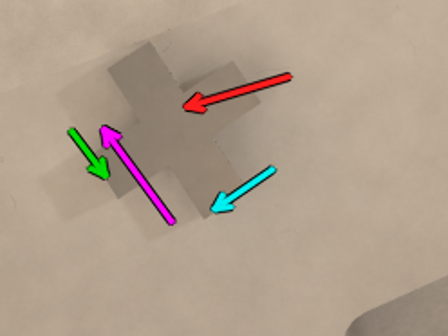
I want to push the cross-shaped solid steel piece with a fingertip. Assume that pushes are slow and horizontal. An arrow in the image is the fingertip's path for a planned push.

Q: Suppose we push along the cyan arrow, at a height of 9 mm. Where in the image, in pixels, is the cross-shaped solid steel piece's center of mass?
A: [176, 128]

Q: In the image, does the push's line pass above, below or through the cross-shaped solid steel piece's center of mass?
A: Below it

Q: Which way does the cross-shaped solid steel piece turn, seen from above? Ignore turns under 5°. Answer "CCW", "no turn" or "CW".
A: CW
